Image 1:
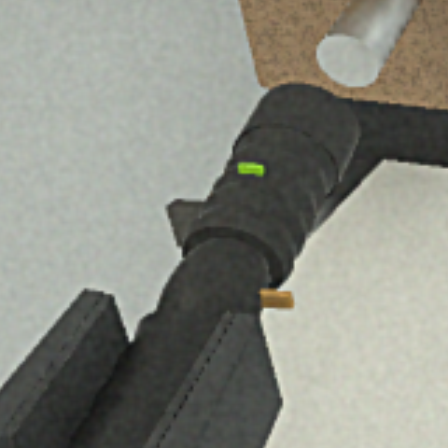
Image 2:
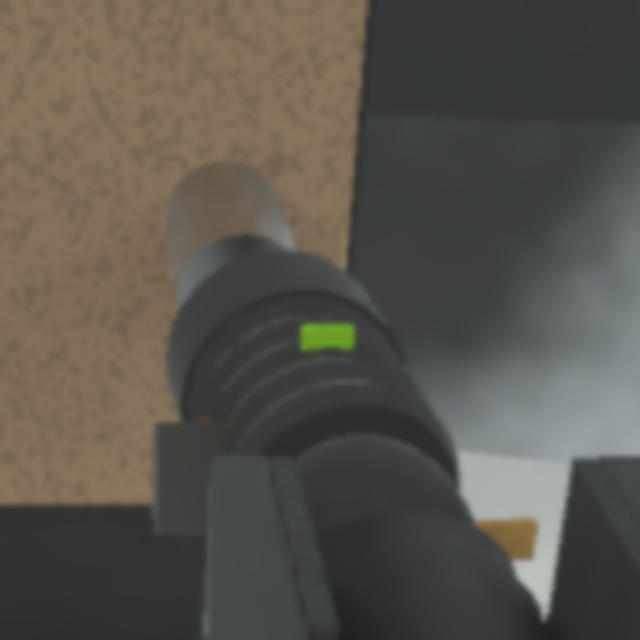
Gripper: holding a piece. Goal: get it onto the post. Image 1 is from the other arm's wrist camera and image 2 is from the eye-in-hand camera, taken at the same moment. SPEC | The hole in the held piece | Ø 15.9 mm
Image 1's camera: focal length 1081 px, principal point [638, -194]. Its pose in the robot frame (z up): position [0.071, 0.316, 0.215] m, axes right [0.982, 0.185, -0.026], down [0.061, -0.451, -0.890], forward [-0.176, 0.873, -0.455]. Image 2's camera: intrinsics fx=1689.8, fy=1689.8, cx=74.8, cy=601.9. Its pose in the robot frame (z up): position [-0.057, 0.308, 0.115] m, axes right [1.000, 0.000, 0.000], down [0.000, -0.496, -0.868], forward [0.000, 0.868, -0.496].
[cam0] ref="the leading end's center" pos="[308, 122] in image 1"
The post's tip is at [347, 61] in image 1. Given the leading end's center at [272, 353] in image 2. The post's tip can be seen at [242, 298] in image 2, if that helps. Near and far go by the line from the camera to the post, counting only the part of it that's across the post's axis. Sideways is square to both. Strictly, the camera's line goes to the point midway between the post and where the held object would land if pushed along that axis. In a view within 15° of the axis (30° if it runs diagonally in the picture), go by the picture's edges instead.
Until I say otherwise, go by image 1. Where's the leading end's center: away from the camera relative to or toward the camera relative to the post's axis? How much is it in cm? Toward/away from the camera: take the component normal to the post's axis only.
Toward, 0.2 cm
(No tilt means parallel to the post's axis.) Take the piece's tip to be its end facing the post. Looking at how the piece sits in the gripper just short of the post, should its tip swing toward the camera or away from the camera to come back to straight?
Its tip should swing 2.6° toward the camera.
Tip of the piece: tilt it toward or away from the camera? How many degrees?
Toward, 2.6°
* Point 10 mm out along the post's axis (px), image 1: [329, 90]
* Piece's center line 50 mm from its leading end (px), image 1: [201, 323]
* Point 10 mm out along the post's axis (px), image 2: [250, 328]
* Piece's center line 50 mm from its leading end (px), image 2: [382, 578]
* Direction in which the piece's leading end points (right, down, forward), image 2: [-0.08, -0.49, 0.87]
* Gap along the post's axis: 2.2 cm
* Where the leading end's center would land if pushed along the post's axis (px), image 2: [253, 284]
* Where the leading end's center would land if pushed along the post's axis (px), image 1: [351, 56]
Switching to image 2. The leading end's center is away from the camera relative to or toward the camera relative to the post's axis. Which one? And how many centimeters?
Toward, 0.1 cm
